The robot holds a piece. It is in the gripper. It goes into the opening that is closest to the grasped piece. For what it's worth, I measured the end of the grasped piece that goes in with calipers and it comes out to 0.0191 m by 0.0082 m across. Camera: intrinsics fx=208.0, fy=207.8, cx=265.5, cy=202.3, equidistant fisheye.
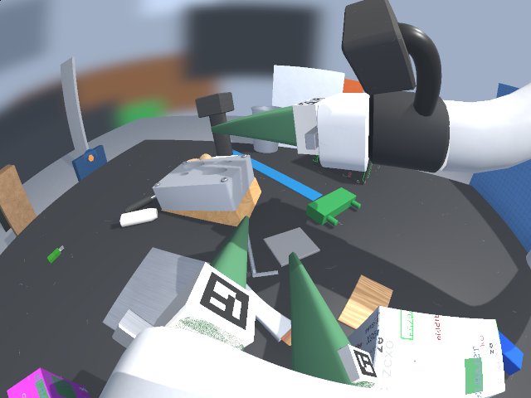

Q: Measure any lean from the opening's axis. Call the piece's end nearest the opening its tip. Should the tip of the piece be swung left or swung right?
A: It should be swung right.

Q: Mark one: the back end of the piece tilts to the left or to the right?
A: right

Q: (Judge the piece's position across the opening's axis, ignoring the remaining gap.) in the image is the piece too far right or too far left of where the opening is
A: too far right

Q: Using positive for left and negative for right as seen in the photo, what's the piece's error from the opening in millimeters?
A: -5.0 mm
